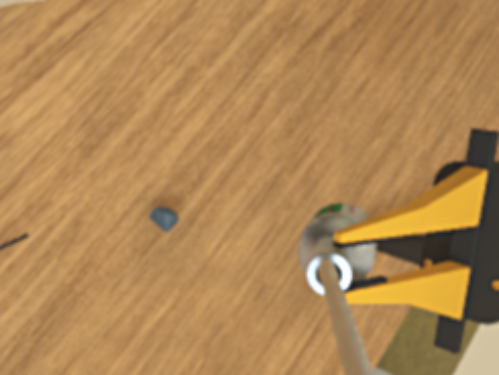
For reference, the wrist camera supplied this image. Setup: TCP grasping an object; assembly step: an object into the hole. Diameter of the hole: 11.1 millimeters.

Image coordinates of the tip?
[326, 268]
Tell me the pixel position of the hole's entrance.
[328, 274]
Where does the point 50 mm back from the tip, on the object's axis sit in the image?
[340, 314]
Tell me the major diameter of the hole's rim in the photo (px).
29 px
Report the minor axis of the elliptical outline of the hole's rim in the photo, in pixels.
27 px
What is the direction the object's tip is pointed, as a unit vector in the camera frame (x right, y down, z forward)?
[0.01, -0.21, 0.98]
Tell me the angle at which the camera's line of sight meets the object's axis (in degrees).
17 degrees
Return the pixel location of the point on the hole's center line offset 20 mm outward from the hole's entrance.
[324, 289]
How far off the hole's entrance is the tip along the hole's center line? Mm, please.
Hard to tell at this size: about 0 to 15 mm. A closer look would help.
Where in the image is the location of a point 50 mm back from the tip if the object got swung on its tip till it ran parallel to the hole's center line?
[312, 309]
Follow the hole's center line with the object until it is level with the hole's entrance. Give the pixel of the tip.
[327, 264]
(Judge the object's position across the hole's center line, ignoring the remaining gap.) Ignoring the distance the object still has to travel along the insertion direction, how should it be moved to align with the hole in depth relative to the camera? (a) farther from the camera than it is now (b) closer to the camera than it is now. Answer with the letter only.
a
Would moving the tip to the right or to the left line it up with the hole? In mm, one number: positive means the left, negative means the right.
-1.6
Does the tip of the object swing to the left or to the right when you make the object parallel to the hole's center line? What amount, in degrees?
right, 10 degrees
